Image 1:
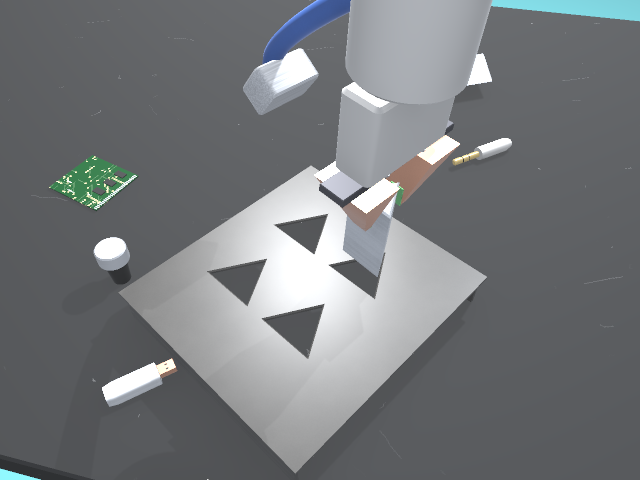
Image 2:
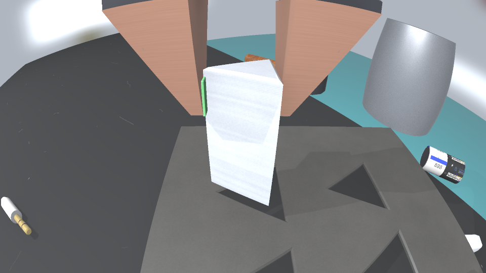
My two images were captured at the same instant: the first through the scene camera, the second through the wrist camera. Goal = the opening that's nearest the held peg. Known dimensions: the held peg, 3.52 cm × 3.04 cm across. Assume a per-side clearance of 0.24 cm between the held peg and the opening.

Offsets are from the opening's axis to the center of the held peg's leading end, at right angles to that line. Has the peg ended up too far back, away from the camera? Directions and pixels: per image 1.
Yes
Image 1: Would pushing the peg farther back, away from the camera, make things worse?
Yes
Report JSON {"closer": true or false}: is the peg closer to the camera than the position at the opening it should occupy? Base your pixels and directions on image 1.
{"closer": false}
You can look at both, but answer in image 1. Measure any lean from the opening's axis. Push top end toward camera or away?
away
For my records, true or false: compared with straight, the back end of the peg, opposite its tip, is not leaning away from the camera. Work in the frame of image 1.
True
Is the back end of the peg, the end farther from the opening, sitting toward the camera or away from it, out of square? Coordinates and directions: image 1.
Toward the camera
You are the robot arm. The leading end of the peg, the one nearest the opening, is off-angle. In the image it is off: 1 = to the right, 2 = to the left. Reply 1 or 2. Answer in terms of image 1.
2
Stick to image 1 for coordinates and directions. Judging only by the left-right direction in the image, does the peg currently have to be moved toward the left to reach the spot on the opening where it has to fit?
Yes
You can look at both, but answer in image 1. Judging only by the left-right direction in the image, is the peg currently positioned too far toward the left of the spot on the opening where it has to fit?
No
